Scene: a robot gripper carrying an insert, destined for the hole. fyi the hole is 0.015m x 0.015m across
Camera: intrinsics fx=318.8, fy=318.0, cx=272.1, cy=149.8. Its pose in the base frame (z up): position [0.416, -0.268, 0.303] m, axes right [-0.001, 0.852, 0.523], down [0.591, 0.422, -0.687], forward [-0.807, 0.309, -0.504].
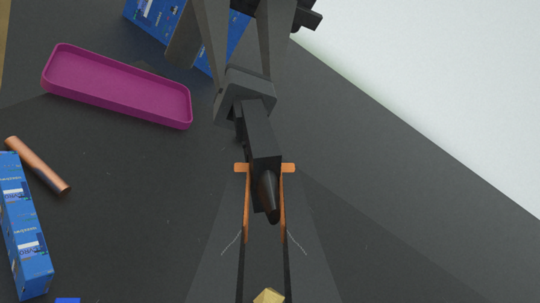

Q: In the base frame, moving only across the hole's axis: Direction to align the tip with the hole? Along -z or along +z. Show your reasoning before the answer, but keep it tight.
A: Move right ≈ -1.4 mm, along [-0.13, 0.81, 0.57]
Move farther from the camera ≈ 5.5 mm, along [-0.07, 0.57, -0.82]
z: -1.4 × 0.57 + 5.5 × -0.82 = -5.3 mm
So: -z
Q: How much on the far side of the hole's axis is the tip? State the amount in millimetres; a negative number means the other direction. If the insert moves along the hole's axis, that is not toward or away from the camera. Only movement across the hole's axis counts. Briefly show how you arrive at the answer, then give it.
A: Tip at (246, 105), hole at (244, 111)
Gap along the axis ≈ 3.0 mm
Pushed straight in, it lands at (246, 102)
Its miss has a component of 9.3 px closer to the camera
Scale that way ≈ 1.71 px/mm
Offset = 9.3 / 1.71 = 5.4 mm
So: -5.4
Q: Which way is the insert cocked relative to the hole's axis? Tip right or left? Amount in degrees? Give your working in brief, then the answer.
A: Tip at (246, 105)
50 mm back along its center line: (265, 180)
If it were straight, that would be at (256, 176)
The difference has a component of 8.1 px right
At about 2.68 px/mm, that's 8.1 / 2.68 = 3.0 mm
Its rear end leans asin(3.0 / 50) = 3° that way, so its tip points left
So: Left, 3°
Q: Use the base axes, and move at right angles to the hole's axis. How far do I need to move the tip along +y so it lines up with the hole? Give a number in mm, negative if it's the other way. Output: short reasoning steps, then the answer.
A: Move right ≈ -1.4 mm, along [-0.13, 0.81, 0.57]
Move farther from the camera ≈ 5.5 mm, along [-0.07, 0.57, -0.82]
y: -1.4 × 0.81 + 5.5 × 0.57 = 2.0 mm
So: 2.0
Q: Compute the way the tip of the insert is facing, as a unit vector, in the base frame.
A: [-0.97, -0.23, 0.00]
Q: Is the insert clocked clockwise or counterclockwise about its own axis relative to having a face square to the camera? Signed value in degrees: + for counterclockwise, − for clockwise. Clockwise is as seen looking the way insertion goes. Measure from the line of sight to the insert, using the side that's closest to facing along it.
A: -10
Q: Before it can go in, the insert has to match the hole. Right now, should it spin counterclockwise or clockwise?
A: clockwise
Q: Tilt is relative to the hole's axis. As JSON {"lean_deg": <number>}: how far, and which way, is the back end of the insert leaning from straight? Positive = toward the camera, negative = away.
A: {"lean_deg": -4}
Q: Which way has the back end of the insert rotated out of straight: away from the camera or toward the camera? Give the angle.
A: Away from the camera, 4°
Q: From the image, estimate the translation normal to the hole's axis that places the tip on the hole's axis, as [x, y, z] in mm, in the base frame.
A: [-0.2, 2.0, -5.3]
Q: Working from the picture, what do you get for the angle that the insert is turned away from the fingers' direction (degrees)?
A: 11°
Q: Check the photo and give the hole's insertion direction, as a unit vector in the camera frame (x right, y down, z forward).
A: [-0.13, -0.63, 0.76]
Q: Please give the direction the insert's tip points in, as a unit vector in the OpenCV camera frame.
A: [-0.20, -0.67, 0.72]
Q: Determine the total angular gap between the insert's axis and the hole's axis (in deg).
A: 5°
